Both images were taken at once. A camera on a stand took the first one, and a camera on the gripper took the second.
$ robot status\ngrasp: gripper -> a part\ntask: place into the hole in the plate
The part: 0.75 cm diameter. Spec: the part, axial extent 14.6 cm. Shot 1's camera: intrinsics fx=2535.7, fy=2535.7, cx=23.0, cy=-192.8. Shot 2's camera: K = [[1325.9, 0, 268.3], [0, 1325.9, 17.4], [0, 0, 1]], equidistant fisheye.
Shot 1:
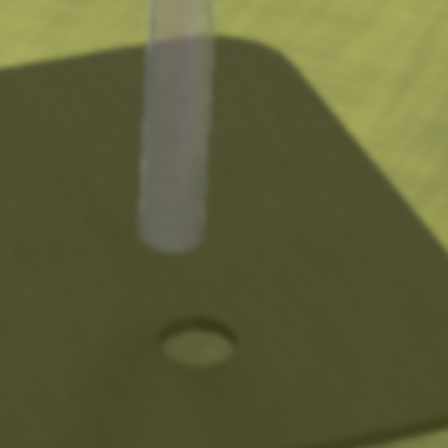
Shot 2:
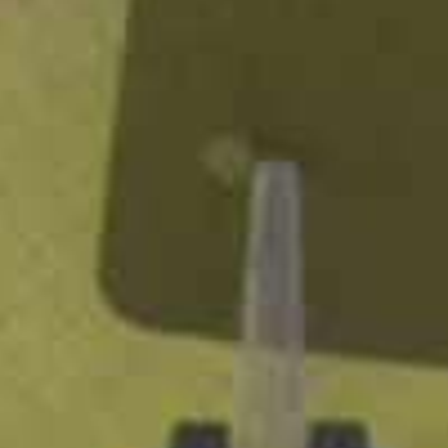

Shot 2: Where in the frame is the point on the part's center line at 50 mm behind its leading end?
(273, 277)
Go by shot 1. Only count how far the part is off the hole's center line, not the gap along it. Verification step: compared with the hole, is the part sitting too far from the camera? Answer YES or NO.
YES
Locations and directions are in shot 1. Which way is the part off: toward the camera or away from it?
Away from the camera, 8.1 mm.
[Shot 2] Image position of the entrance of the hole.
(227, 160)
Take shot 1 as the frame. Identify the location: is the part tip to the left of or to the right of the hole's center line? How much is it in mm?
left, 3.3 mm
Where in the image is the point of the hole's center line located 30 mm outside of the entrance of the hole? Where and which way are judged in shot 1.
(201, 118)
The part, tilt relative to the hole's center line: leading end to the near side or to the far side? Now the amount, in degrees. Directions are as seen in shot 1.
0°
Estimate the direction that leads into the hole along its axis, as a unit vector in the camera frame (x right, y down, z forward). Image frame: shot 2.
[0.00, -0.13, 0.99]
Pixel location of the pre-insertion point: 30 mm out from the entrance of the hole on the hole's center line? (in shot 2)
(222, 204)
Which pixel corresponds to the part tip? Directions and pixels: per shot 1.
(171, 233)
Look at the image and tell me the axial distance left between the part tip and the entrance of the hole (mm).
9.2 mm
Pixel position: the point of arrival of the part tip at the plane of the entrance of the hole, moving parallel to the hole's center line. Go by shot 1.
(170, 298)
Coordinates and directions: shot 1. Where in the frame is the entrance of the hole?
(198, 340)
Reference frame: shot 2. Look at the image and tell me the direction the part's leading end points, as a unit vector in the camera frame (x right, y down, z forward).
[0.01, -0.16, 0.99]
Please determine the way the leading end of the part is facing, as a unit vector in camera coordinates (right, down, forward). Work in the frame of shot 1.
[-0.02, 0.91, 0.41]
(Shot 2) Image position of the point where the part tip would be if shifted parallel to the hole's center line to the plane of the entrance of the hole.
(275, 166)
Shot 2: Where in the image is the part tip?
(275, 178)
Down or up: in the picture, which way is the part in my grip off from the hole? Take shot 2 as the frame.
down
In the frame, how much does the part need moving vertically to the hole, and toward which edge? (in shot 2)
1.1 mm, toward the top edge
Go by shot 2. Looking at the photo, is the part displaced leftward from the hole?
No
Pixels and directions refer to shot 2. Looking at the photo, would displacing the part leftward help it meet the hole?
Yes
